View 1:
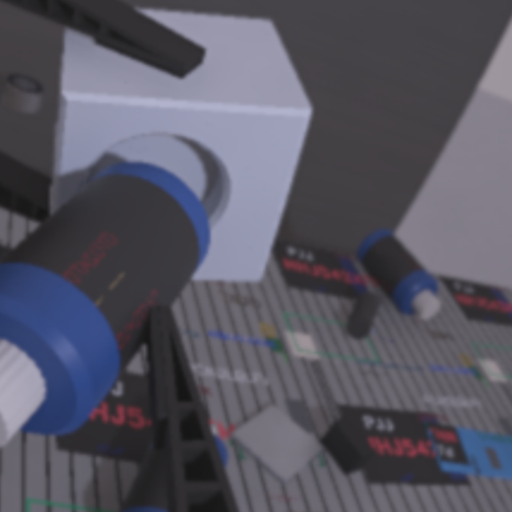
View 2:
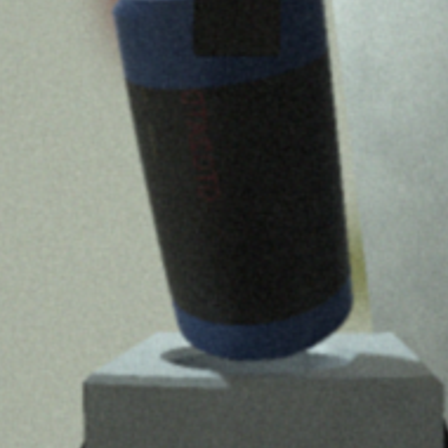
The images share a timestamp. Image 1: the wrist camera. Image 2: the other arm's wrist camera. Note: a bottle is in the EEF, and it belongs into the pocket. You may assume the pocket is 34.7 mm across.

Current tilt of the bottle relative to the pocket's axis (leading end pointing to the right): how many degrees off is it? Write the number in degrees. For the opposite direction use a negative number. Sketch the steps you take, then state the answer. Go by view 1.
Leading end at x=148, y=220
50 mm back along its center line: x=39, y=339
If it were straight, that would be at x=164, y=389
The difference has a component of 119.3 px to the left
At about 5.32 px/mm, that's 119.3 / 5.32 = 22.4 mm
Its back end leans asin(22.4 / 50) = 27° that way, so its leading end points to the right
Answer: 27
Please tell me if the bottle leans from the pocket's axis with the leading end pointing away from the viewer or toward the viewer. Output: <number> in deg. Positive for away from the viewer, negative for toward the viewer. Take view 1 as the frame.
14
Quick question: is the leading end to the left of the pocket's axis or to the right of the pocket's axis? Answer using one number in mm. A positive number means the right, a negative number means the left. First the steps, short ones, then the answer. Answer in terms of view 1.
Leading end at x=148, y=220, pocket at x=154, y=195
Gap along the axis ≈ 8.1 mm
Pushed straight in, it lands at x=146, y=198
Its miss has a component of 8.3 px to the left
Scale that way ≈ 4.07 px/mm
Offset = 8.3 / 4.07 = 2.0 mm
Answer: -2.0
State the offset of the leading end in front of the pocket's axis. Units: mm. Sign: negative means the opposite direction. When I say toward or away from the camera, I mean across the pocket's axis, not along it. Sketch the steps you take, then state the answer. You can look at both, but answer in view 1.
View 1: leading end at x=148, y=220, pocket at x=154, y=195
View 2: leading end at x=265, y=314, pocket at x=260, y=355
Let g be the gap along the axis, d the offset away from view 1's camera, and s the offset to the right in view 1
s ≈ -2.0 mm
In view 1 it looks 5.6 mm out along the axis: 0.64 g + 0.77 d + 0.01 s = 5.6
In view 2 it looks 7.7 mm out along the axis: 0.99 g + 0.02 d + 0.15 s = 7.7
Solving: g = 8.1 mm, d = 0.6 mm
Answer: -0.6
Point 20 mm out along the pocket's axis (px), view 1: x=161, y=251
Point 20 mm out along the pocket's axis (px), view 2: x=260, y=249
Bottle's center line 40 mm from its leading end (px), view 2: x=233, y=109
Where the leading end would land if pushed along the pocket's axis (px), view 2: x=266, y=357
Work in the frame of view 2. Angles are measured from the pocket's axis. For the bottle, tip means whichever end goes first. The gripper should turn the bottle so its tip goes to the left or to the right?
So the tip goes to the left.
